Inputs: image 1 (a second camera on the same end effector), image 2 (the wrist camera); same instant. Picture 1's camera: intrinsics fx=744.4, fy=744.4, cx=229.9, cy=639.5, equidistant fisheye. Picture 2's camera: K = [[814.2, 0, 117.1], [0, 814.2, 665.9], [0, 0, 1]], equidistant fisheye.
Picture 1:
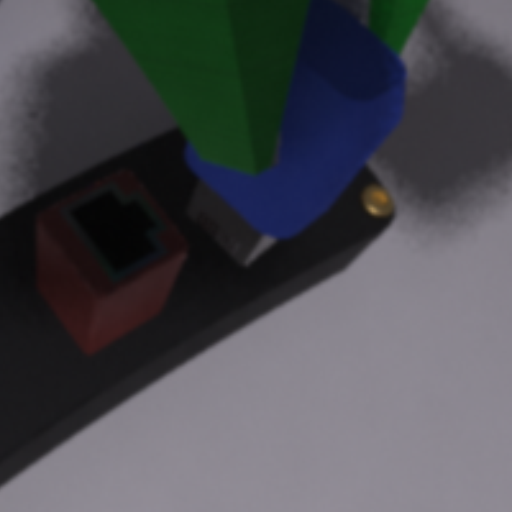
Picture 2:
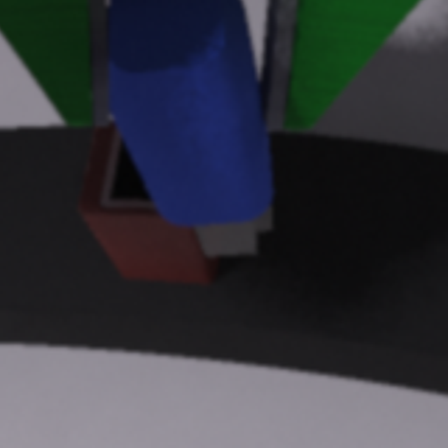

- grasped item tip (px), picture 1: (230, 227)
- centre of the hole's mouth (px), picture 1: (113, 230)
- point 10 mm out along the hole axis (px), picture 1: (120, 196)
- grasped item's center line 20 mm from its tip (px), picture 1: (270, 155)
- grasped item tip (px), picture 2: (229, 216)
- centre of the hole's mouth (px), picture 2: (140, 164)
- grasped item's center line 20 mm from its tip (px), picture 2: (205, 137)
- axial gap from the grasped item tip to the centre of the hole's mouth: 1.9 mm
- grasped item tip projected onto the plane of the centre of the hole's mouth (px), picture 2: (231, 223)
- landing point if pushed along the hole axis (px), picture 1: (226, 233)
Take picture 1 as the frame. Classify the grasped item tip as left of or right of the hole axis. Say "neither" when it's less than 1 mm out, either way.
right
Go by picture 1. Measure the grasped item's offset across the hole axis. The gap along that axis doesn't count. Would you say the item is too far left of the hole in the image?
No
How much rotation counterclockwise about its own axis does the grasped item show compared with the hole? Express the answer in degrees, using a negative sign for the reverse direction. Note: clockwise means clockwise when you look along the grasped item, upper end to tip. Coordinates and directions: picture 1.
+10
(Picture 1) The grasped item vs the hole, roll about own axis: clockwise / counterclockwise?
counterclockwise
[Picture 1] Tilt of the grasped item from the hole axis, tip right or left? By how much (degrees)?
0°
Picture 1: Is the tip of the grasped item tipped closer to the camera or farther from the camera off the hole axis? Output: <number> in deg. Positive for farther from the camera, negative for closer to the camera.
0
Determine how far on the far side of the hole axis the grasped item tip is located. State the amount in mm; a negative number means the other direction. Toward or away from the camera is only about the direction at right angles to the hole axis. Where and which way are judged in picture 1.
+5.7
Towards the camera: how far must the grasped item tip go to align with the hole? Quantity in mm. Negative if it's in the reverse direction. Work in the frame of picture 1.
+5.7
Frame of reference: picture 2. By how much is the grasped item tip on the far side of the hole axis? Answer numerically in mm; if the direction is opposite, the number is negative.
-13.9
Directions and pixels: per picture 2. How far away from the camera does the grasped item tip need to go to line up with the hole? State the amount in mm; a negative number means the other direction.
+13.9
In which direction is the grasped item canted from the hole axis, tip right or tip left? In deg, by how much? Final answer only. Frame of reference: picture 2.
0°
